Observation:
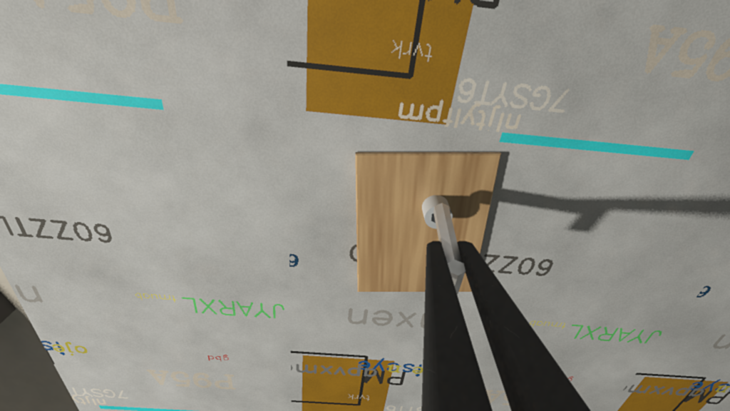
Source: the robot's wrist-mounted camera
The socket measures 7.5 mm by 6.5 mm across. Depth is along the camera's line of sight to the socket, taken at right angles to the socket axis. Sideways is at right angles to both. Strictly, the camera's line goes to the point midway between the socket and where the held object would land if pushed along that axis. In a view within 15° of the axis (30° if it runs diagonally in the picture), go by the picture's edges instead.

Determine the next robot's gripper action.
Swing the grasped Allen key's rear end 4° right and 13° towards the camera, pivoting on its tip. Move the grasped Allen key 2 mm left and 6 mm away from the camera. Then slide it straight in.
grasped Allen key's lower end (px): (440, 207)
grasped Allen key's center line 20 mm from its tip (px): (448, 242)
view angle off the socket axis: 35°
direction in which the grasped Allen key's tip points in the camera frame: [-0.01, -0.71, 0.70]
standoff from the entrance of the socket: 2 mm
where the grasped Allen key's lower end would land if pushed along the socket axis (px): (440, 205)
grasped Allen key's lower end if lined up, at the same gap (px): (439, 219)
